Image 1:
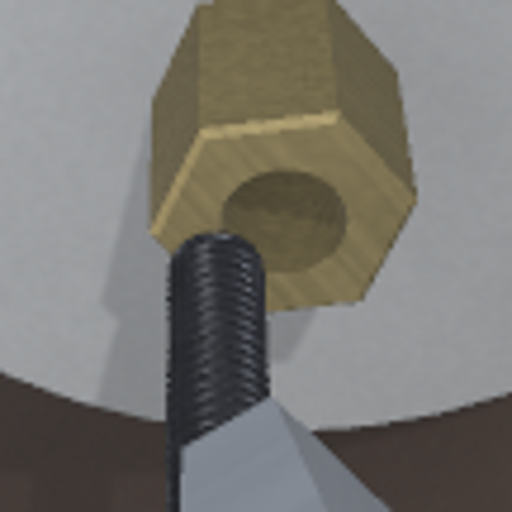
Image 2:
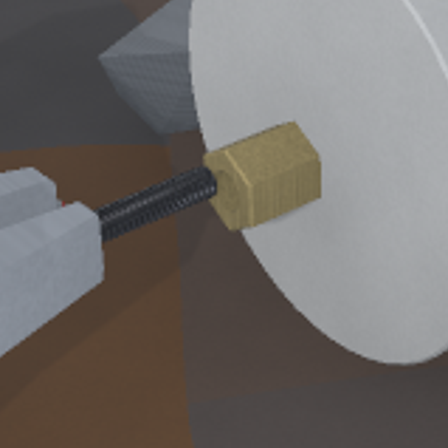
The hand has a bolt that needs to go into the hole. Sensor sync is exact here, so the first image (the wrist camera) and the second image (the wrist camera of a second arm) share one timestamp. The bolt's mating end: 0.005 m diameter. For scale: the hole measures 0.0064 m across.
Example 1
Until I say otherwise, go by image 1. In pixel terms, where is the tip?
(216, 267)

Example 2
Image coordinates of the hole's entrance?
(283, 222)

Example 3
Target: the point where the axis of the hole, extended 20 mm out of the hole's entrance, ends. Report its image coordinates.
(301, 496)

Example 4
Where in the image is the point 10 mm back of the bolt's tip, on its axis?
(218, 396)

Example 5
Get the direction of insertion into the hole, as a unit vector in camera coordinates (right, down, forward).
[0.00, -0.40, 0.92]

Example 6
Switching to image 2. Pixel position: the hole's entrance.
(226, 191)

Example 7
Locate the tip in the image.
(208, 180)

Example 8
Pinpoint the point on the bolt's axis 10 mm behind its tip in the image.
(149, 205)

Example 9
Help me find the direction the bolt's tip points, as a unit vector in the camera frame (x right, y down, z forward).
[0.73, -0.26, 0.63]

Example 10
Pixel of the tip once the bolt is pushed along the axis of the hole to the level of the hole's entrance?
(209, 180)

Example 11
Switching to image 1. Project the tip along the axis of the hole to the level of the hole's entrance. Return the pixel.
(216, 265)

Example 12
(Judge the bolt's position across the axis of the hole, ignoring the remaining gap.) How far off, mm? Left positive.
3.5 mm

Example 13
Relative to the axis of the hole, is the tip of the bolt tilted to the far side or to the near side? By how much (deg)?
0°

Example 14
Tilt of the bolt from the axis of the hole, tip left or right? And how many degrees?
0°

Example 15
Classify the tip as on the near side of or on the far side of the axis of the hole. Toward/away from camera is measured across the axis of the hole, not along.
Far side

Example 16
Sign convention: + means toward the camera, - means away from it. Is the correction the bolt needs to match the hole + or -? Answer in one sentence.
The correction is +.
